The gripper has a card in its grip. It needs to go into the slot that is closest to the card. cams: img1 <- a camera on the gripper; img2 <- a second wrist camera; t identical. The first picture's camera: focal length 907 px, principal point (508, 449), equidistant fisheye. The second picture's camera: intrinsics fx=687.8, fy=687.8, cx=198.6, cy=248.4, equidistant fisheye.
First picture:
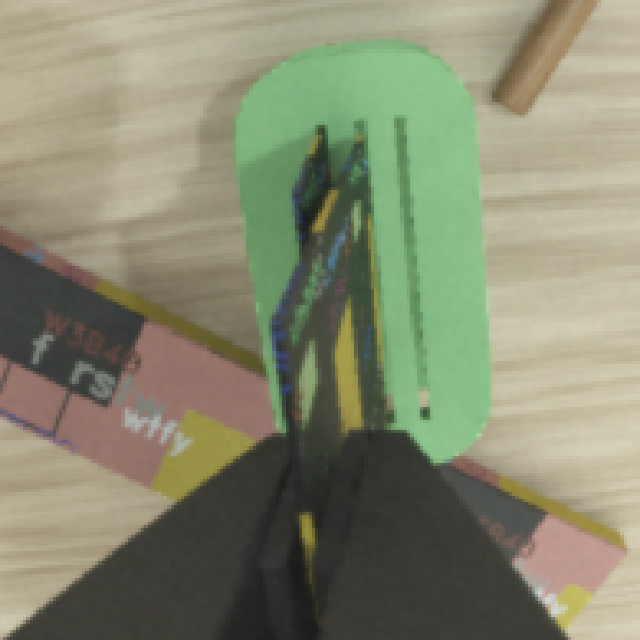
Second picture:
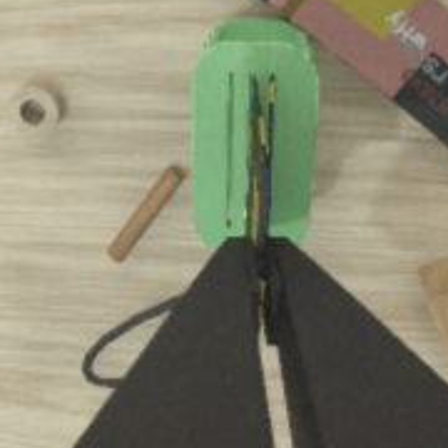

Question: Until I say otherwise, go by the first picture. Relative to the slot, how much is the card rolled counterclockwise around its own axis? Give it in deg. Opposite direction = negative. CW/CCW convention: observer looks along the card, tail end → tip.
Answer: -1

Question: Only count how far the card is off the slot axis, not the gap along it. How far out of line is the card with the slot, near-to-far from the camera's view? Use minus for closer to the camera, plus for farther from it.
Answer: +1.6 mm

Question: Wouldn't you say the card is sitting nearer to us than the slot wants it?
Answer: No

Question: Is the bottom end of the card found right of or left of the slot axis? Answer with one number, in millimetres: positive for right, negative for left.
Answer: -0.2

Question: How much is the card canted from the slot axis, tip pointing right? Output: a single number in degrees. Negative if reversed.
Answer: 4

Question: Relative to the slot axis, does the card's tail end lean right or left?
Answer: left

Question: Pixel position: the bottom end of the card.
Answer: (374, 293)

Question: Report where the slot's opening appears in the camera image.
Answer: (375, 280)

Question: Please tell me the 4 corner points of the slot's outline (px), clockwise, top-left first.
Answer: (354, 124), (365, 123), (396, 420), (386, 421)

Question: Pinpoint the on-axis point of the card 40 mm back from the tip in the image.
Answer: (357, 394)

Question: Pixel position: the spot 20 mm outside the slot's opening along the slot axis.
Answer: (376, 320)

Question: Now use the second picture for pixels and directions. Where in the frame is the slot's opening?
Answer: (249, 154)

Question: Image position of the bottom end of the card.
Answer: (250, 152)

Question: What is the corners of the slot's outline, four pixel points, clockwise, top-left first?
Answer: (249, 74), (254, 75), (249, 226), (244, 226)

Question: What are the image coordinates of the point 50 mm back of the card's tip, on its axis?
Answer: (255, 227)

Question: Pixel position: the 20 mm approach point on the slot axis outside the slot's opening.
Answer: (247, 179)

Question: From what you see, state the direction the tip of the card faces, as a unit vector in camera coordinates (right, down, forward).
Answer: [0.04, -0.51, 0.86]

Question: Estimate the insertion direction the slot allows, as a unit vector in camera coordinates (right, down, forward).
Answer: [0.10, -0.51, 0.86]

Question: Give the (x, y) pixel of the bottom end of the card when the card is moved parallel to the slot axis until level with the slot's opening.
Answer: (250, 150)

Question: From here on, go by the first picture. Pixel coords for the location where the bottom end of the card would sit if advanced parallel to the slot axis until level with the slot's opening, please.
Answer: (374, 288)
